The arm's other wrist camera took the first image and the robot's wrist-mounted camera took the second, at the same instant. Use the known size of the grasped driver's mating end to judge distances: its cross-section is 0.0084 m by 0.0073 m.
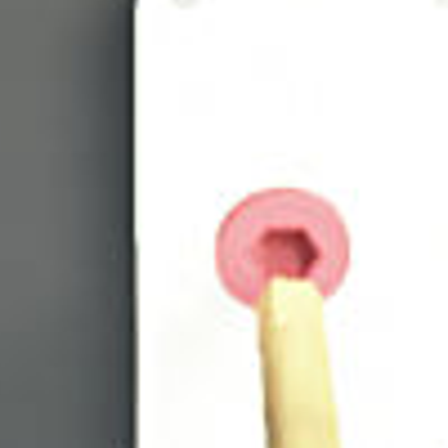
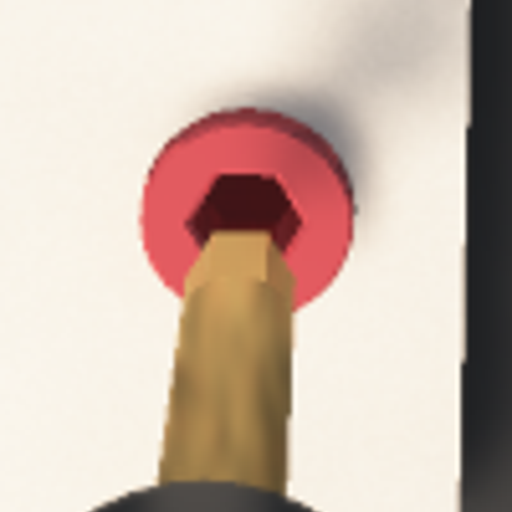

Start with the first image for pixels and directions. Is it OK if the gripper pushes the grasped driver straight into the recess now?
Yes. It's lined up and straight, so push it straight in.
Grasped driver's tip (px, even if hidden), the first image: (289, 305)
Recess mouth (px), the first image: (284, 258)
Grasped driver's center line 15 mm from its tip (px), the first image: (296, 379)
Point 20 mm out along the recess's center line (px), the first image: (293, 349)
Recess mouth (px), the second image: (246, 223)
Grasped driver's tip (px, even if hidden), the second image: (241, 275)
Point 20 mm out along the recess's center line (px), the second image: (236, 324)
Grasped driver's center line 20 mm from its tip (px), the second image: (231, 386)
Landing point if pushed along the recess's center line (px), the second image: (246, 223)
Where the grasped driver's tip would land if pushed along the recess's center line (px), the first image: (284, 258)
